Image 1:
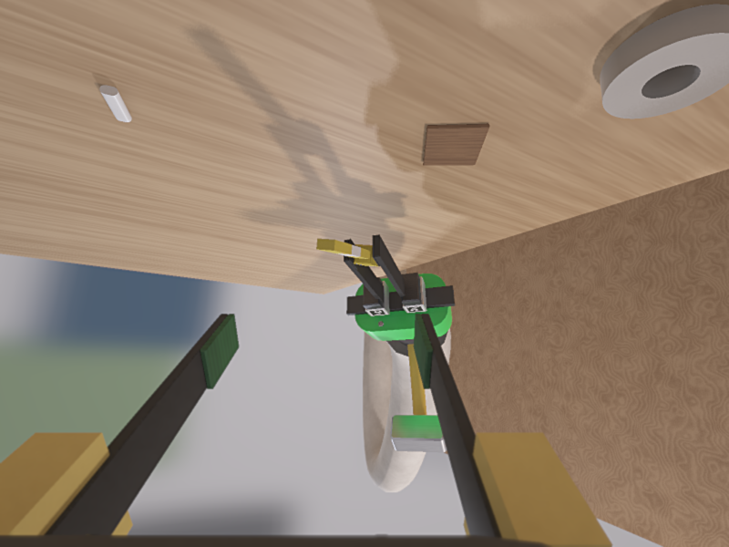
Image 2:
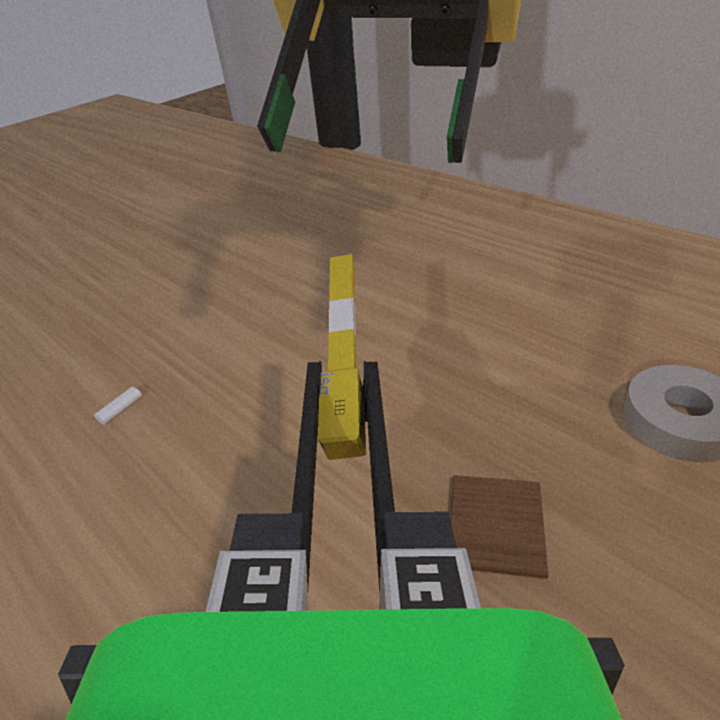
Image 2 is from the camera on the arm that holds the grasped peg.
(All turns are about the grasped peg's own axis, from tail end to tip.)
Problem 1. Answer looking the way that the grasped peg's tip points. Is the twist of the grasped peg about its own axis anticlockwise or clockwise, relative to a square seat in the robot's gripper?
anticlockwise

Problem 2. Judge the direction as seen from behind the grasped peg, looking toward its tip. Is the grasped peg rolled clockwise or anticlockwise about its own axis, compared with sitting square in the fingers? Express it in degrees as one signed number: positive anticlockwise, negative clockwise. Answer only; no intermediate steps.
12

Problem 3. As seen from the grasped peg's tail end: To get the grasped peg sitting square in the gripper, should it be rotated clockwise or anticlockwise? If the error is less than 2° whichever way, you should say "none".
clockwise

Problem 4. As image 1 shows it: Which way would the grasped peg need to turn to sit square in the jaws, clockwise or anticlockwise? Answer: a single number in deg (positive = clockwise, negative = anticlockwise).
-12
